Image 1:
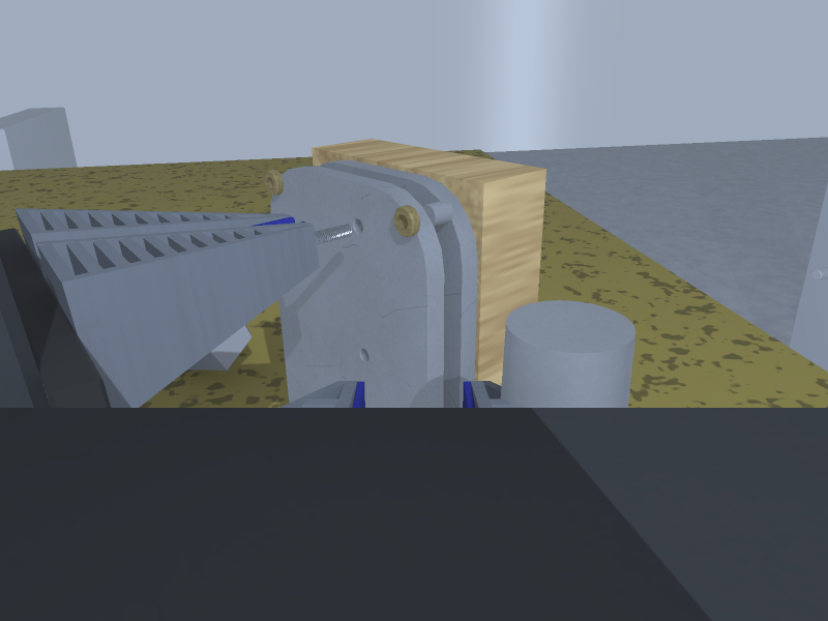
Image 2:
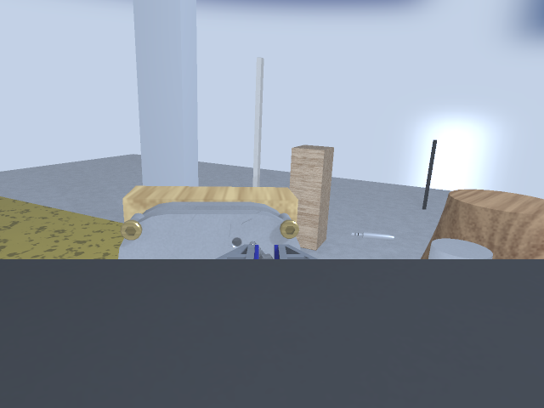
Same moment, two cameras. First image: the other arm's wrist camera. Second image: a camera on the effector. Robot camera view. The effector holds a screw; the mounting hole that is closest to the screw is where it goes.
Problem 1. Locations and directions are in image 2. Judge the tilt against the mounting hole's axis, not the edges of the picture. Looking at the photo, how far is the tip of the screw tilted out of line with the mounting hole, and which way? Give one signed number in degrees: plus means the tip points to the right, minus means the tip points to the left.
-9°
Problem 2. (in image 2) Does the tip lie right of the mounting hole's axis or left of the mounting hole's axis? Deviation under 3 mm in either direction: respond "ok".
right
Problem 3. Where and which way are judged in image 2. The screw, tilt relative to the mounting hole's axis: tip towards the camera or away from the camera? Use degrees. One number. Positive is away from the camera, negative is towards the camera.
1
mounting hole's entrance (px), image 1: (358,226)
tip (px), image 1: (348,229)
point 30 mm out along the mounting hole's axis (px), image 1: (247,254)
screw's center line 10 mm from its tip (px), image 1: (316,237)
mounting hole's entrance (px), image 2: (236,242)
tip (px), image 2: (252,245)
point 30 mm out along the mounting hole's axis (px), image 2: (242,280)
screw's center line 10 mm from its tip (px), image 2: (260,254)
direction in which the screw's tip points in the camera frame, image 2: [-0.28, -0.21, 0.94]
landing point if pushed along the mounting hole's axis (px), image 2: (250,238)
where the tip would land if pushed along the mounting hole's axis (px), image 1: (370,224)
